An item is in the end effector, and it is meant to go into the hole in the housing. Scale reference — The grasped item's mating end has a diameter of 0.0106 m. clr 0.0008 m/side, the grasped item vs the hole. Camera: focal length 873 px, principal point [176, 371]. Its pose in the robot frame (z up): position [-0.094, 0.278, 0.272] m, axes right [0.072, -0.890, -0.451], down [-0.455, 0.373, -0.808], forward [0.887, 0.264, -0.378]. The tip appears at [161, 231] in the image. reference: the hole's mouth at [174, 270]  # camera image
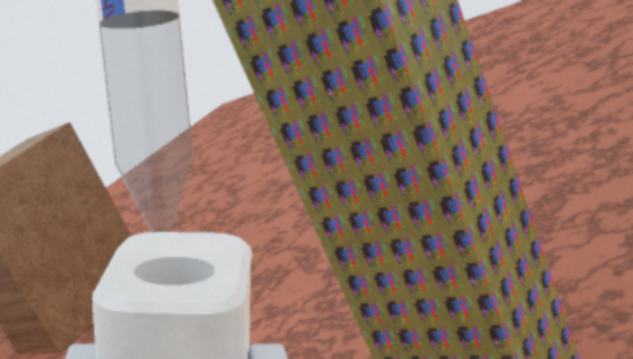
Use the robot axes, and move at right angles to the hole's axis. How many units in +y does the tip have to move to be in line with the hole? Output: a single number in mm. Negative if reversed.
-0.8

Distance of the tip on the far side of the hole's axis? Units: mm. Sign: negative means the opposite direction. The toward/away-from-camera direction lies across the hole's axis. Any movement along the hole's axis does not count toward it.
-8.4

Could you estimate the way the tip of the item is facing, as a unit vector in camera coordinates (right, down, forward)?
[0.10, 0.98, 0.19]

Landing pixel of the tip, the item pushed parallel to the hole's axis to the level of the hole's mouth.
[163, 291]

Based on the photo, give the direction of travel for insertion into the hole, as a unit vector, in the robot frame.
[0.00, 0.44, -0.90]

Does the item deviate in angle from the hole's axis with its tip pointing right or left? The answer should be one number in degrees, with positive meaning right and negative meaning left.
5

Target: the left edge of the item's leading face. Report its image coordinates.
[152, 232]

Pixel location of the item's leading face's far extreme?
[162, 231]

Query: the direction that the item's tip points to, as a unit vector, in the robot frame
[-0.26, 0.32, -0.91]

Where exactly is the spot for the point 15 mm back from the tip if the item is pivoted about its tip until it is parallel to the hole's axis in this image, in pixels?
[158, 119]

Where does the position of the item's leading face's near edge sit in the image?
[161, 231]

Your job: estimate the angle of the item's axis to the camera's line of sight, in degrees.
88

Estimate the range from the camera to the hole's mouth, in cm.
13.1 cm

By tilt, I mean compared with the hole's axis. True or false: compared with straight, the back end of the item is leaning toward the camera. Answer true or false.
false

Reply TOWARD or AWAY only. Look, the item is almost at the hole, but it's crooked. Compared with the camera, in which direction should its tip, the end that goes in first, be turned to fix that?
AWAY

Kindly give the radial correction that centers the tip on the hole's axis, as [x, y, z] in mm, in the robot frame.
[8.5, -0.8, -0.4]

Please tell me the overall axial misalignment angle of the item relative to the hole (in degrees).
17
